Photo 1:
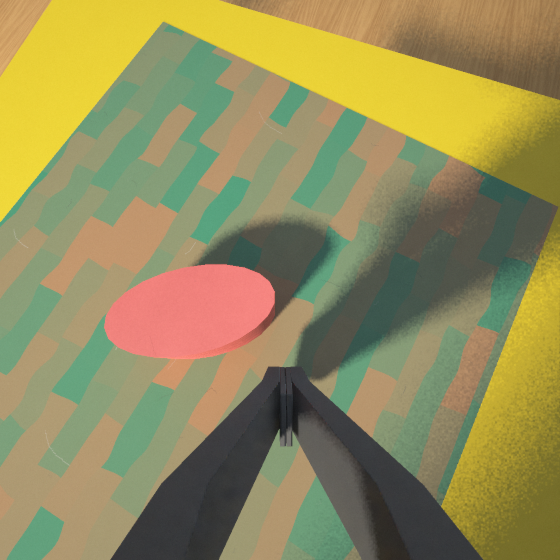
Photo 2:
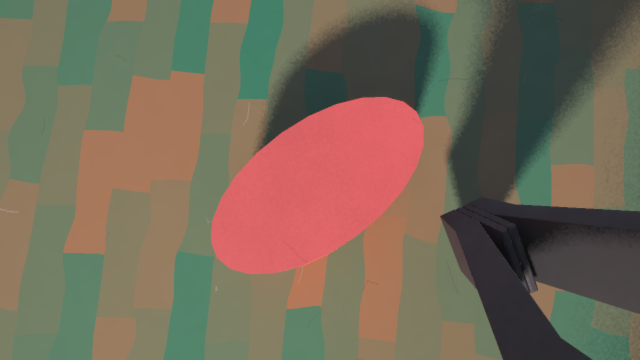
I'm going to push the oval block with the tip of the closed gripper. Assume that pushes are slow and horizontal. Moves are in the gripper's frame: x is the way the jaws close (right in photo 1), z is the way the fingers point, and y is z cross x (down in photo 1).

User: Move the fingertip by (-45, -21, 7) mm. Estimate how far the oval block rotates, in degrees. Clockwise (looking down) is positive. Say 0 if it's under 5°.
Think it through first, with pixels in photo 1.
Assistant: The push goes from (284, 388) to (188, 337).
In photo 1, it goes mostly left.
The center of mass is at (200, 315).
The push's line passes below the center of mass.
Pushing left, below the center of mass, turns it clockwise.
Answer: 24
